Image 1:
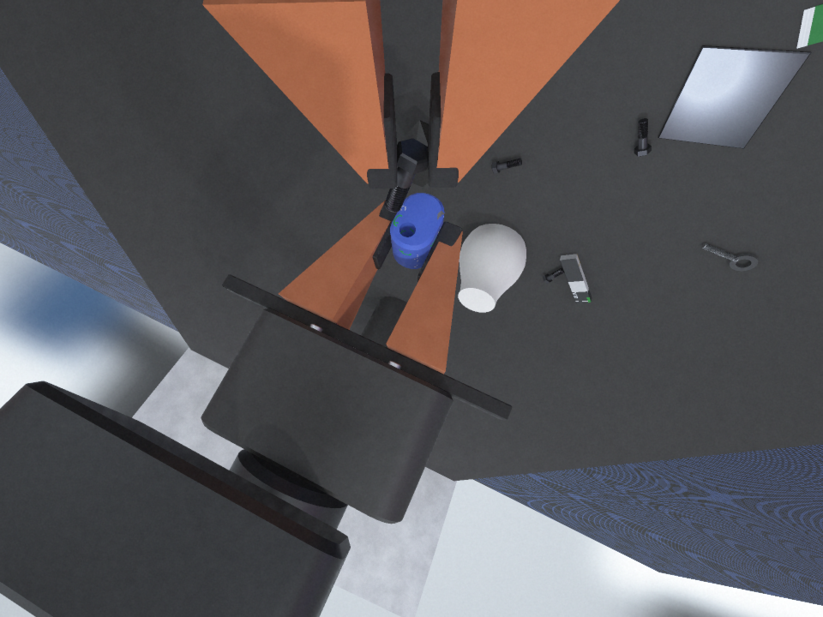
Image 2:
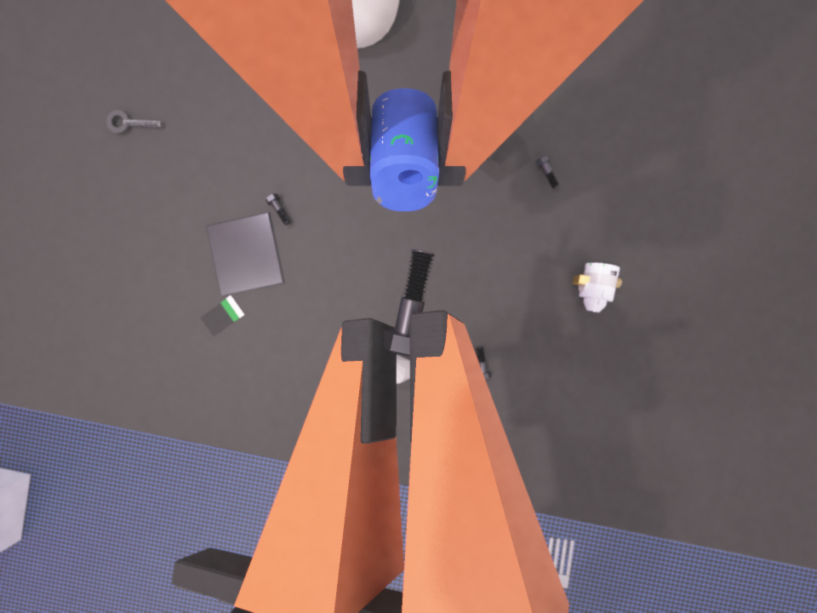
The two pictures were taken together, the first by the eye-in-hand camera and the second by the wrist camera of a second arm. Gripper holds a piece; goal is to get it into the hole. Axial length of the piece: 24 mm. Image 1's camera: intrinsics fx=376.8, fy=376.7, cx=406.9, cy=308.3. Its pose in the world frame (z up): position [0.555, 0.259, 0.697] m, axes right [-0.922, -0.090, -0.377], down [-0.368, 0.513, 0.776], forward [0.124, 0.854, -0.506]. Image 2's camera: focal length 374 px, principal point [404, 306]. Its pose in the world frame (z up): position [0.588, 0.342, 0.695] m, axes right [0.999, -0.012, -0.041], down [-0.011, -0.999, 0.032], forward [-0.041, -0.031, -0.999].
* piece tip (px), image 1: [392, 206]
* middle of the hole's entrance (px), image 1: [407, 229]
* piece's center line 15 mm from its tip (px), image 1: [405, 173]
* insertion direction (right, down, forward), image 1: [0.02, 0.28, 0.96]
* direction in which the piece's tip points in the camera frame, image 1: [-0.30, 0.44, 0.85]
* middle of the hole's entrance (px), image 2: [410, 177]
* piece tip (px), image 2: [423, 251]
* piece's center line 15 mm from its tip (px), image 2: [410, 313]
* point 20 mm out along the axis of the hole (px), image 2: [410, 247]
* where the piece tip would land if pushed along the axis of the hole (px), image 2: [422, 166]
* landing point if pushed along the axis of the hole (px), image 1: [395, 237]
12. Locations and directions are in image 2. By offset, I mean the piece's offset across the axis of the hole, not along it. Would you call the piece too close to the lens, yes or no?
Yes
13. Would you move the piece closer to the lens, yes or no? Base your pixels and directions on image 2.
No
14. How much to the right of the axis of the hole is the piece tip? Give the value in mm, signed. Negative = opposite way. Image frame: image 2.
+3.0
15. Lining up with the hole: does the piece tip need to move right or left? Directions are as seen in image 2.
left
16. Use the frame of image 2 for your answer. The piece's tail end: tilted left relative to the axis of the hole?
yes
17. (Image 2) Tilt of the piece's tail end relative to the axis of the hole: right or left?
left
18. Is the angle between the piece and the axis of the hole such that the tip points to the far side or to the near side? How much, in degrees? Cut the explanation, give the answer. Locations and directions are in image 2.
18 degrees to the near side
